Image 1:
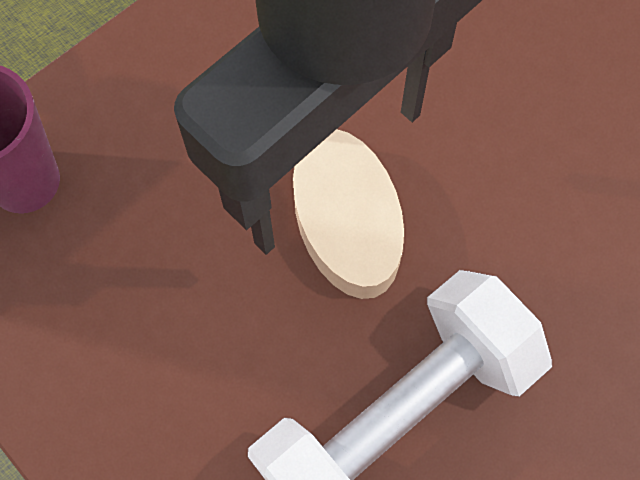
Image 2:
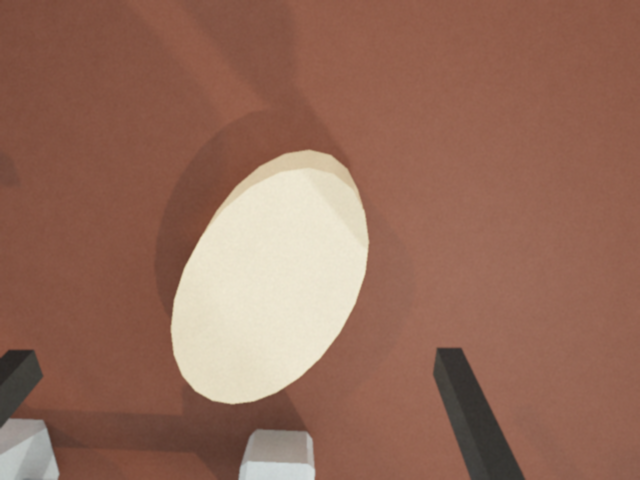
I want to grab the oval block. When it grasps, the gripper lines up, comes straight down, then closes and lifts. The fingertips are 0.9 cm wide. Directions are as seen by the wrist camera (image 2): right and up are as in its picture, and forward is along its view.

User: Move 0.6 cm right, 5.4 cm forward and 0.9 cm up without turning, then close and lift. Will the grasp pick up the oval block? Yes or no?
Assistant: Yes
